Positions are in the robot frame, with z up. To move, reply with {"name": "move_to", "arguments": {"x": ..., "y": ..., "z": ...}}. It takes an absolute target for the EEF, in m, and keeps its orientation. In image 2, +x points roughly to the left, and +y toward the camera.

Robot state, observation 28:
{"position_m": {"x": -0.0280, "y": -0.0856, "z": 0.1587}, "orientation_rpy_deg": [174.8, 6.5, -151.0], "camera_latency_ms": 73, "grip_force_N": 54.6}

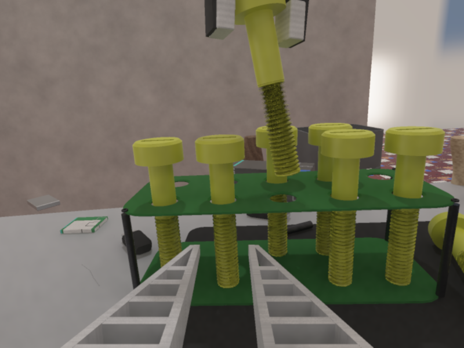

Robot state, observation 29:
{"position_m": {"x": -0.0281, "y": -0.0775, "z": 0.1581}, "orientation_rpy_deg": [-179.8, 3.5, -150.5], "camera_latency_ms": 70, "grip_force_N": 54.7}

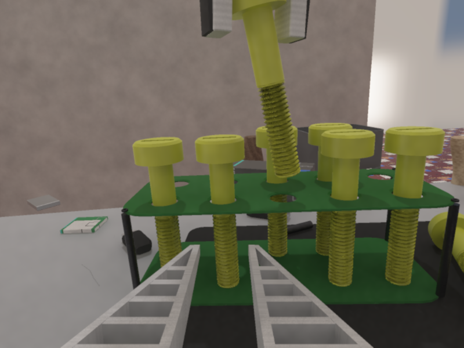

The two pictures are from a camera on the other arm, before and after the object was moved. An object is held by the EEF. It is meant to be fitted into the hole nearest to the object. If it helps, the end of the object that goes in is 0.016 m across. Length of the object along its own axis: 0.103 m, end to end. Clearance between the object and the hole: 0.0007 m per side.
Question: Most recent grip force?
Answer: 54.7 N
